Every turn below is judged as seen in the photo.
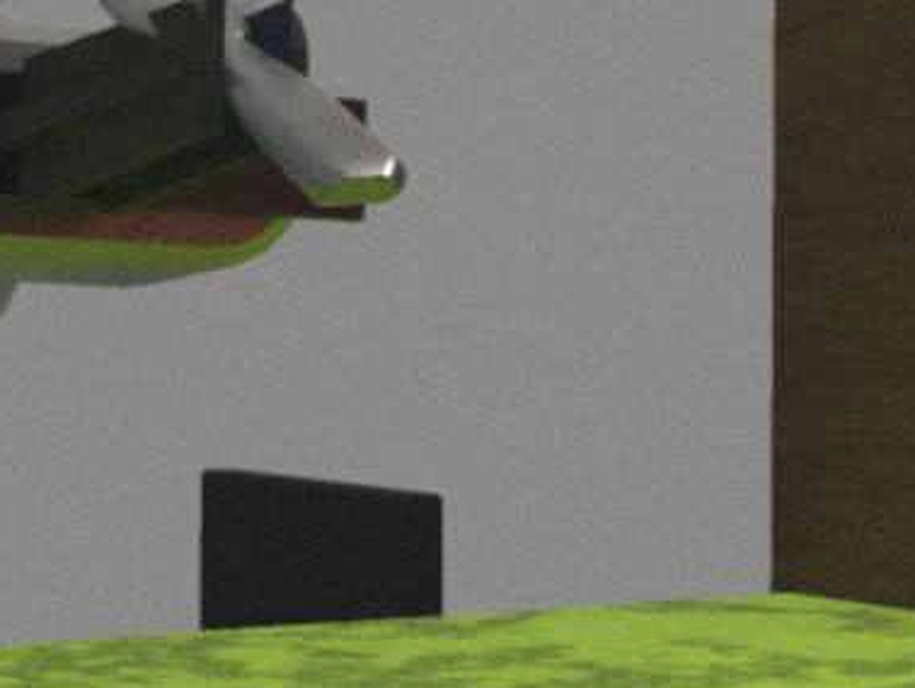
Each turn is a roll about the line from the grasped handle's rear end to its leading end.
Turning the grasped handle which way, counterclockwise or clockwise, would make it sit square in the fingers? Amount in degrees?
clockwise, 8°

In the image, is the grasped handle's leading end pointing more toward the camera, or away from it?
toward
